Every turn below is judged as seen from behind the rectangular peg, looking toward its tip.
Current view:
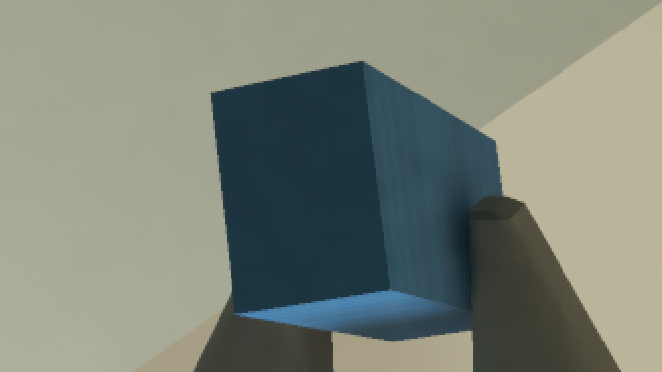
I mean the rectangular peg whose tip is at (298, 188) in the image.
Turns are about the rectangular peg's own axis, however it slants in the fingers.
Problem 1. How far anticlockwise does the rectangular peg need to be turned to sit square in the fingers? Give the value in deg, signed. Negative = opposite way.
9
